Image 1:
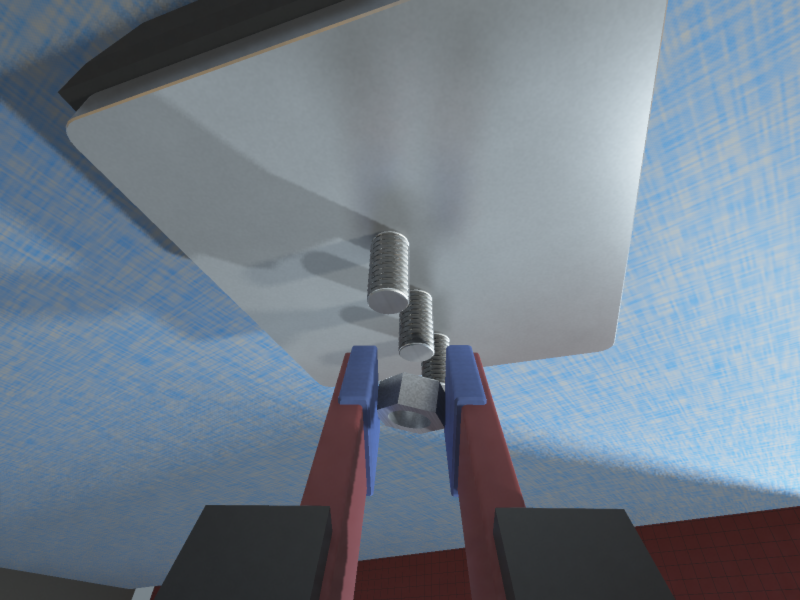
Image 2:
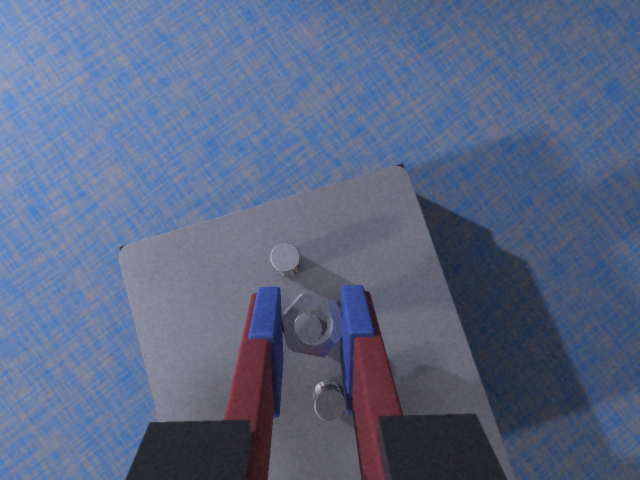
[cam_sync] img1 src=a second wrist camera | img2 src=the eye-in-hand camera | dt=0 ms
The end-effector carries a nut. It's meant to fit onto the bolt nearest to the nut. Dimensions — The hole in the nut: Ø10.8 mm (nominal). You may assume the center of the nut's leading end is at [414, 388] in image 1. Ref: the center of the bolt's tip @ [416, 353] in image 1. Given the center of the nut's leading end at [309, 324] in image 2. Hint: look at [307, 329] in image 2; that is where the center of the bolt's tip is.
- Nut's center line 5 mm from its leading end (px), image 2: [311, 324]
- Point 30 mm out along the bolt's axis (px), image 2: [306, 334]
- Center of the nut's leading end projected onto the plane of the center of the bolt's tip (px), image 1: [414, 357]
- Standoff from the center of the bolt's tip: 0.0094 m
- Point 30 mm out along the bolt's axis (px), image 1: [417, 468]

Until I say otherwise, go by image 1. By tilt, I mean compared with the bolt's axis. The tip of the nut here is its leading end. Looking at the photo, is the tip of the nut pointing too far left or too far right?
It's pointing too far right.

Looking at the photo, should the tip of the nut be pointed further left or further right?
It should be pointed further left.
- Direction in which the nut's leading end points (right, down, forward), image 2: [-0.18, 0.15, 0.97]
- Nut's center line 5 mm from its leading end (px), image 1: [411, 406]
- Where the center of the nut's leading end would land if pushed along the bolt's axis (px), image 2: [309, 323]

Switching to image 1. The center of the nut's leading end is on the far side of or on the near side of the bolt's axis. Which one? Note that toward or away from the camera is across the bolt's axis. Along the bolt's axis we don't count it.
Far side

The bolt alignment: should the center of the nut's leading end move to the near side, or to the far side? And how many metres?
Near side, 0.0019 m

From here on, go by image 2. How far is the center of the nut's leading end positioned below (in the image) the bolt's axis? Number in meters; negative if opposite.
-0.0019

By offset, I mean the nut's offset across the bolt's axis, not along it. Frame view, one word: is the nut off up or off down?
up

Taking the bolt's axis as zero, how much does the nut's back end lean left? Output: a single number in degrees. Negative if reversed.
-8.8
